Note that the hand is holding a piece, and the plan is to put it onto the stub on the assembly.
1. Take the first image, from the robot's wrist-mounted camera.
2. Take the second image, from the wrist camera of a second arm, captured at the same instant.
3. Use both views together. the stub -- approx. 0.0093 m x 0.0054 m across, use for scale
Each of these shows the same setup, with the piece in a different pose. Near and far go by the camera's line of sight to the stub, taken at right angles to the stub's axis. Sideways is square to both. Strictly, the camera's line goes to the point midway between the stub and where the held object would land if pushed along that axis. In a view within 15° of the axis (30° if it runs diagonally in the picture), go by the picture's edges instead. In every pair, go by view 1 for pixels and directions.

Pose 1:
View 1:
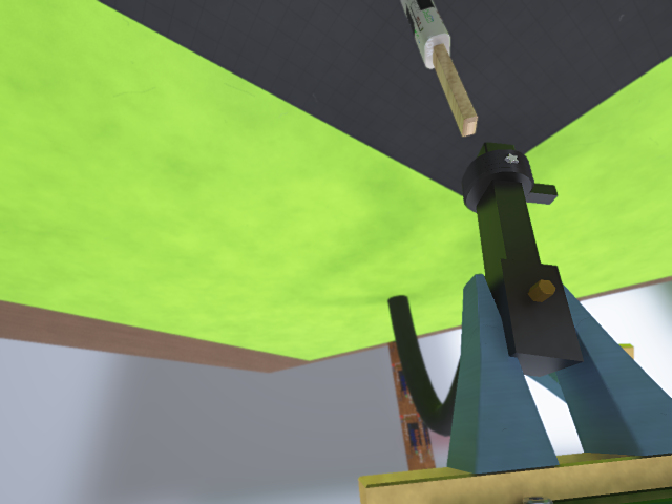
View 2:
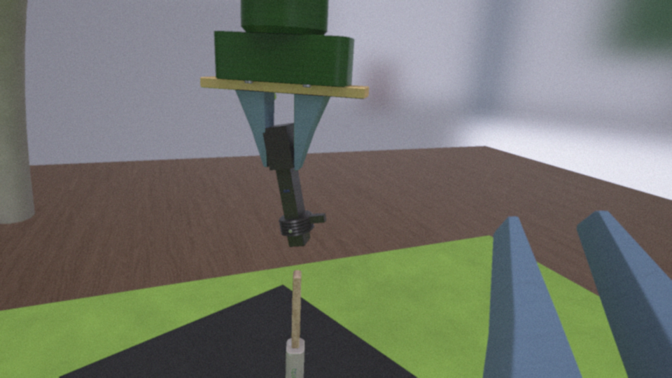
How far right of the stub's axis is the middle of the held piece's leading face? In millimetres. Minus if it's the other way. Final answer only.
2.3
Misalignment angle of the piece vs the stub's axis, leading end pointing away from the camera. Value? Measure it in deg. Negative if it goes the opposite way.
9
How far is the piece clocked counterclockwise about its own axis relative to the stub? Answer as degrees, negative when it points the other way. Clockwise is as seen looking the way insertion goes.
-16
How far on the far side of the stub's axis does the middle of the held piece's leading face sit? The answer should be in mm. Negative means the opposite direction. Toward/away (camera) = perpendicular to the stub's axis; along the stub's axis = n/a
-2.2
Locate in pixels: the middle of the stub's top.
(470,128)

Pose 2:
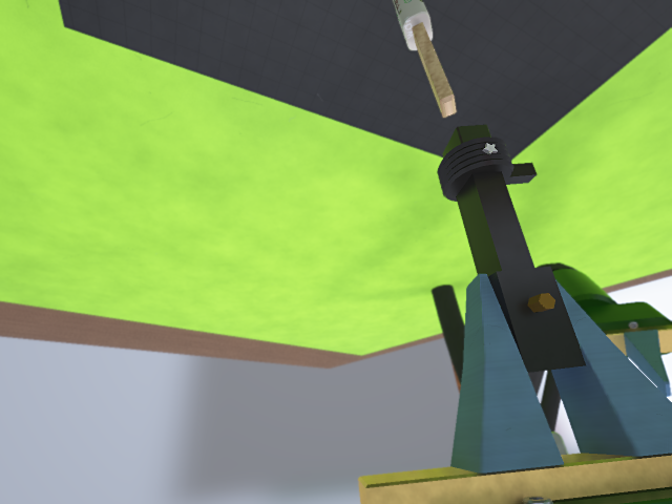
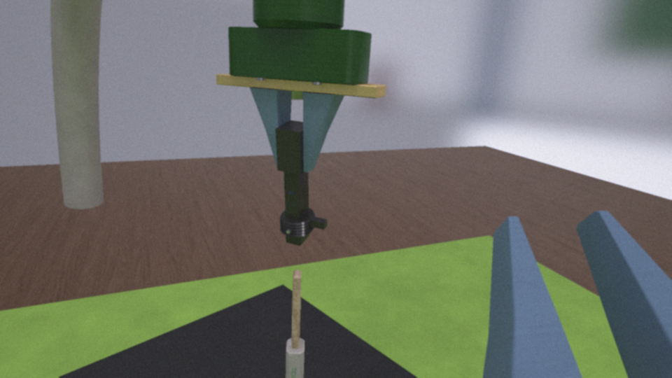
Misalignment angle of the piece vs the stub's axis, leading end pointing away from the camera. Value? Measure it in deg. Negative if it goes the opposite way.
-8
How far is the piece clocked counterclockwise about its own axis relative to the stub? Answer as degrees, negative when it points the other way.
-25
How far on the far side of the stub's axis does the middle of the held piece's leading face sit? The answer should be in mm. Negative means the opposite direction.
-4.5
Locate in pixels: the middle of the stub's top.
(448,108)

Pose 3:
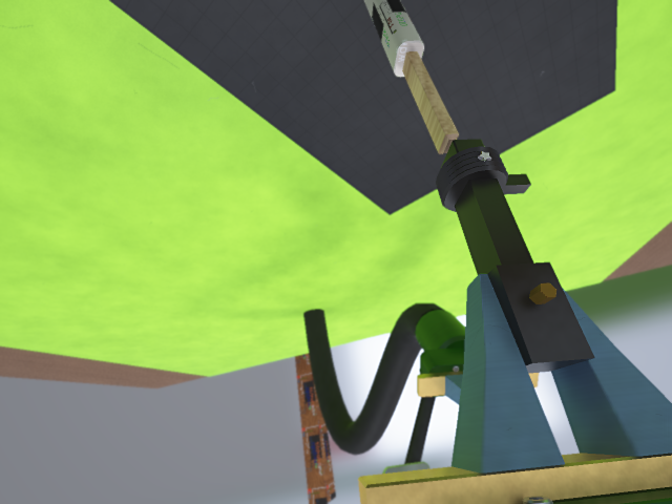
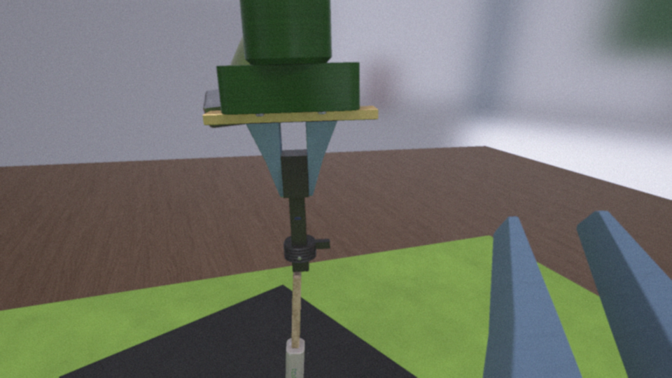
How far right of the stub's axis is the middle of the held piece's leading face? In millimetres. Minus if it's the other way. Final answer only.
2.0
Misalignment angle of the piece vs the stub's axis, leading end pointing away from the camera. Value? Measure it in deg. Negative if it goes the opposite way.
3
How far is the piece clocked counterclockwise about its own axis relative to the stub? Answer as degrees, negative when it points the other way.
0
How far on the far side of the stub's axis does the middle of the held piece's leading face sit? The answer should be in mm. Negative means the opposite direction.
1.3
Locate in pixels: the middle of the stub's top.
(449,146)

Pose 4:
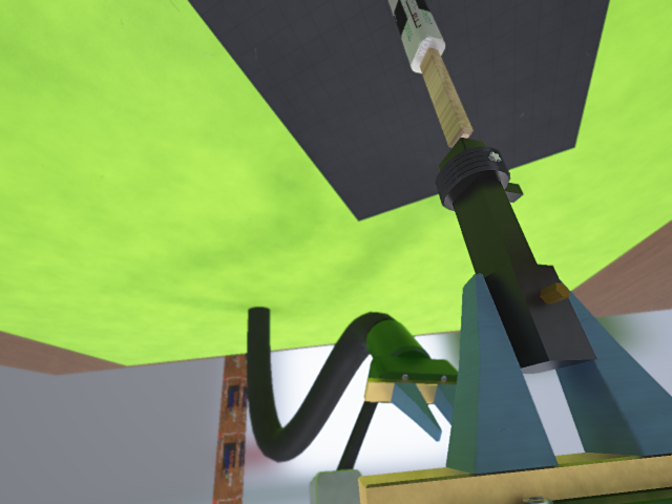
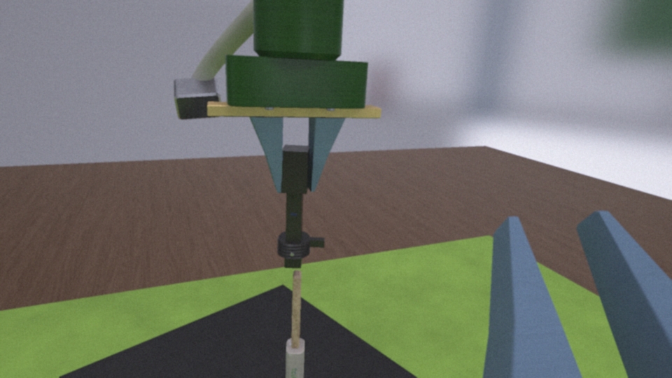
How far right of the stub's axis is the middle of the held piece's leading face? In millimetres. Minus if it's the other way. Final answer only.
-2.0
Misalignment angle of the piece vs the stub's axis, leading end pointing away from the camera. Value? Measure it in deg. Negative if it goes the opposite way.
0
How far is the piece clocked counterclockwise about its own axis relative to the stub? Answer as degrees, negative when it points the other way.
-3
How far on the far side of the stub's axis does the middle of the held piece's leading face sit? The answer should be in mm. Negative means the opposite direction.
-1.6
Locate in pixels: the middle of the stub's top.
(461,140)
